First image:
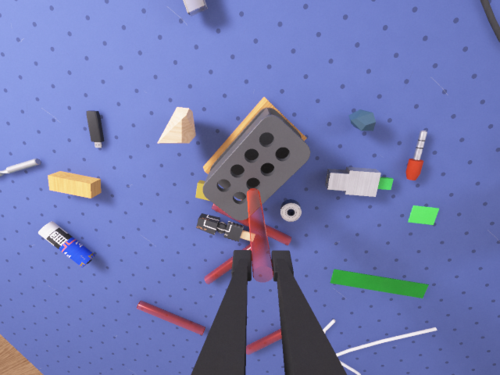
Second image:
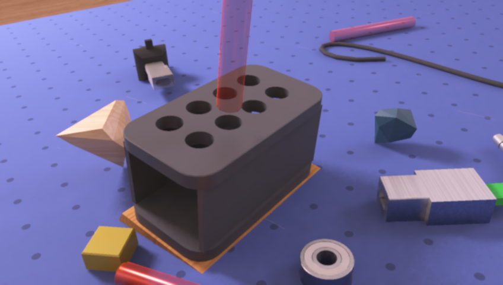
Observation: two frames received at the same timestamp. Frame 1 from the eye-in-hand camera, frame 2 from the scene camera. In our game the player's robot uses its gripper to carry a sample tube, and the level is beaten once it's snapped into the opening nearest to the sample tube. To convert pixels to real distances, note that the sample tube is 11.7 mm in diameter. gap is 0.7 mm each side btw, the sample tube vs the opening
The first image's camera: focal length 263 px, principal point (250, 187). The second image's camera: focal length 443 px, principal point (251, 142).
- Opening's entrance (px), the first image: (253, 184)
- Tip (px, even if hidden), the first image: (253, 193)
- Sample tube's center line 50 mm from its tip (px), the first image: (257, 223)
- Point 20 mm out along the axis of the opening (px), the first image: (253, 193)
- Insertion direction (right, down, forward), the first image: [0.01, -0.42, 0.91]
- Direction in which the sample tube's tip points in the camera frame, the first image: [-0.04, -0.42, 0.91]
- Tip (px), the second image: (229, 106)
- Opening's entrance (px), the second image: (228, 122)
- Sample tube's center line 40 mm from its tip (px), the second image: (235, 22)
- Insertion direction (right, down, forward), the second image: [-0.05, 0.81, 0.59]
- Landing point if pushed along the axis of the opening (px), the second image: (228, 127)
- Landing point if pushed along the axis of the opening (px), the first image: (253, 188)

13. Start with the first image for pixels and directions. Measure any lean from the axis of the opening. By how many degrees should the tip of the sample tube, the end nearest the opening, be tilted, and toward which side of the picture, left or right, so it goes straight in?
3° to the right

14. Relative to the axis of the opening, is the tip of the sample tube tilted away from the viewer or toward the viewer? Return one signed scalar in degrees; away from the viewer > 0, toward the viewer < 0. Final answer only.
0

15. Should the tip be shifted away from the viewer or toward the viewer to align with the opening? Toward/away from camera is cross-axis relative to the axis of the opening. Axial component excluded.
Toward

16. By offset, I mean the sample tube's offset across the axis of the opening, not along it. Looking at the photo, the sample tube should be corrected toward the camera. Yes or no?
Yes

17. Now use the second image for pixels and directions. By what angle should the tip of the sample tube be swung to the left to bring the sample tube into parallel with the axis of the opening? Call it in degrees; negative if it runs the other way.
-3

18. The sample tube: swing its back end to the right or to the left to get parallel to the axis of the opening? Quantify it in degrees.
Left, 3°
